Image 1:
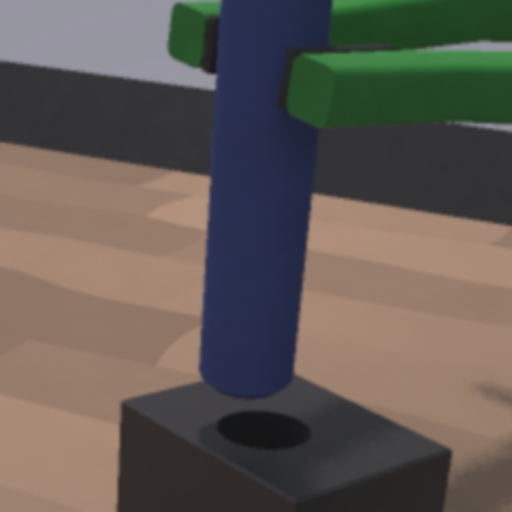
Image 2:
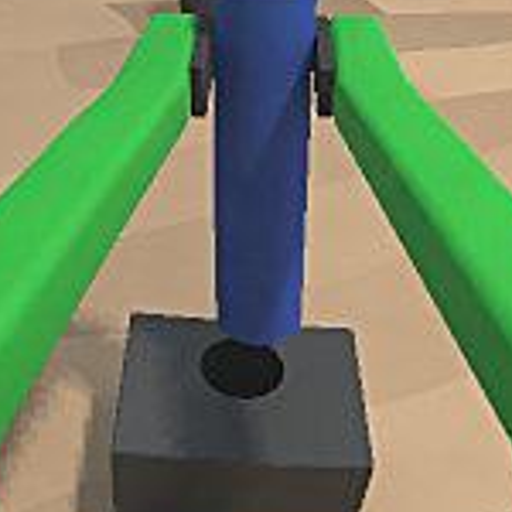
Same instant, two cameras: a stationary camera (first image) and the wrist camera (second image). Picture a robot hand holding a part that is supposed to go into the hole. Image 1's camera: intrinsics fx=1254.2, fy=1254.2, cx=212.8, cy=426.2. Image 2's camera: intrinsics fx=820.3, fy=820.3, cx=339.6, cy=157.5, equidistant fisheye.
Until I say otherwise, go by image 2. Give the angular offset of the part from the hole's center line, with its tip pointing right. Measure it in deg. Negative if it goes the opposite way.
+6
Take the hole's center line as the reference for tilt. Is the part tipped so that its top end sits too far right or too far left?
left
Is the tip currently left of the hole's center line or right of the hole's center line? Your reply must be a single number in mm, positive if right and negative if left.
+2.2
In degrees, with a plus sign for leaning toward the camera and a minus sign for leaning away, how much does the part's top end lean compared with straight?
-5°
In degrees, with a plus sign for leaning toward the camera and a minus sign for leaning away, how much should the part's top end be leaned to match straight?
+5°
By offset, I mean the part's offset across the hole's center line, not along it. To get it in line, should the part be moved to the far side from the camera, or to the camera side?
To the camera side, 3.5 mm.
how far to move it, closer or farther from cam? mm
closer, 3.5 mm
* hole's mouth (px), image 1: (263, 429)
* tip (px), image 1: (245, 380)
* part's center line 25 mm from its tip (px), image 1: (255, 255)
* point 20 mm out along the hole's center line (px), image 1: (272, 328)
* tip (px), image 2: (259, 324)
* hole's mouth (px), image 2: (242, 367)
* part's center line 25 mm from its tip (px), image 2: (260, 220)
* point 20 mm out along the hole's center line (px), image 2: (251, 296)
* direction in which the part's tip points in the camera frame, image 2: [-0.06, 0.89, 0.44]
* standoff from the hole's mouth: 9.5 mm
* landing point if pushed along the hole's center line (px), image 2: (254, 356)
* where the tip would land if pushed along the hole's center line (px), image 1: (241, 428)
